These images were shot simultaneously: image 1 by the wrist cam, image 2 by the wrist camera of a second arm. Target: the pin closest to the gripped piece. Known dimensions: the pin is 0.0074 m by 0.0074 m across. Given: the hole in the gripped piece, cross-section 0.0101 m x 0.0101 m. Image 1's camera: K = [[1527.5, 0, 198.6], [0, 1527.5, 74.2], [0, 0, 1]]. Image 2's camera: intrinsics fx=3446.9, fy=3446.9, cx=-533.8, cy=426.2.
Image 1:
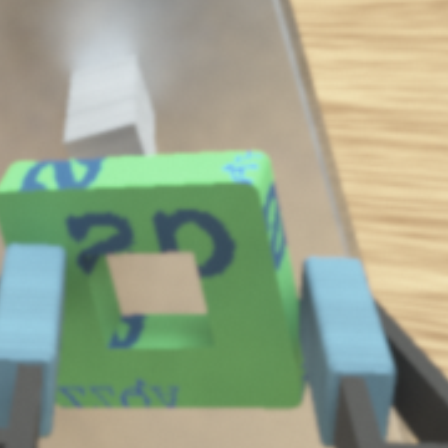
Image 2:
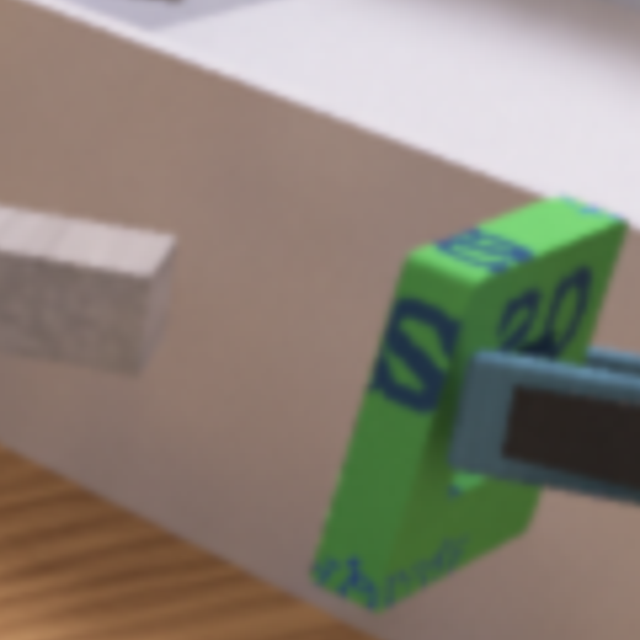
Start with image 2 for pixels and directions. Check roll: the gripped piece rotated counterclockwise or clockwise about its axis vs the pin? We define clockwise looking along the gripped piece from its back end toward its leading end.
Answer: Clockwise
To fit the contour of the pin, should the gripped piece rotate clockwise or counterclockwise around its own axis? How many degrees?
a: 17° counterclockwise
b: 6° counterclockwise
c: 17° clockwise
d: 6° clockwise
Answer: b
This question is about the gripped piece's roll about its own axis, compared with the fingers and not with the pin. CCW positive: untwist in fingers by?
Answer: -16°
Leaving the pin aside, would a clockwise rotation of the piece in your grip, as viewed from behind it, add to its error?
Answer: No
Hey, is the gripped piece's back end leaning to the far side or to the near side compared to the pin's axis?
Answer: Near side
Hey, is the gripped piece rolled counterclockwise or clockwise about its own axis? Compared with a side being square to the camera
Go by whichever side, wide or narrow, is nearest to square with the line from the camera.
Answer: Counterclockwise
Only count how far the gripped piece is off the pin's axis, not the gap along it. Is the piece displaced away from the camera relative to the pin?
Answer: Yes
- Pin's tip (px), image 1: (110, 165)
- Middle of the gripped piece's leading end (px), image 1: (163, 268)
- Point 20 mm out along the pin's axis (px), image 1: (106, 253)
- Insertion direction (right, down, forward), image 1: [-0.04, -0.33, 0.94]
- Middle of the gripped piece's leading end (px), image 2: (436, 384)
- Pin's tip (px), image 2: (157, 307)
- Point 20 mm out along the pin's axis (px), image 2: (461, 362)
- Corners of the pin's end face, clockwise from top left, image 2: (176, 237), (165, 337), (138, 378), (150, 276)
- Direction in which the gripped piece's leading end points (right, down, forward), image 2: [-0.74, -0.39, 0.55]
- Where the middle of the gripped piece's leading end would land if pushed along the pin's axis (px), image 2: (166, 335)
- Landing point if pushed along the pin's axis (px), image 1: (160, 187)
